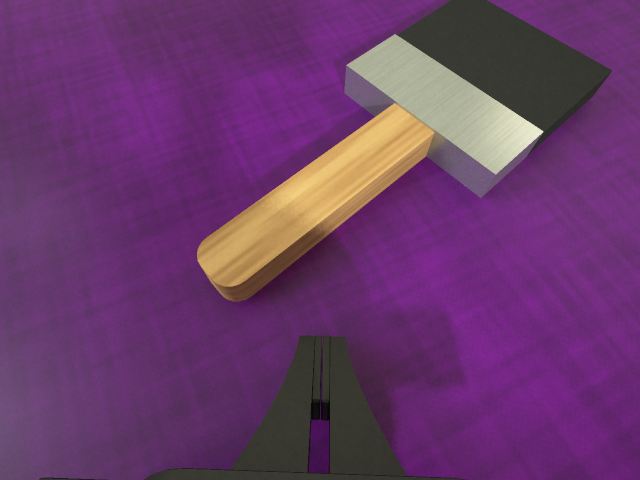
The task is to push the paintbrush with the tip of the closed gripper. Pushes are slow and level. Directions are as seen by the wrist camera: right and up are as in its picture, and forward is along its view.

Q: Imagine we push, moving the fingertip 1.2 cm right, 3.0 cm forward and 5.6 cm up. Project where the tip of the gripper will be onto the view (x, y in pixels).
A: (358, 155)

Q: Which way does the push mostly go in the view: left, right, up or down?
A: up

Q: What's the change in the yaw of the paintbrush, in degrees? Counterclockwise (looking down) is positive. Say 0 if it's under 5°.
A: -14

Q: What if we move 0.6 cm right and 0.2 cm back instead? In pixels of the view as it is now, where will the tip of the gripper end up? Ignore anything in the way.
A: (344, 345)
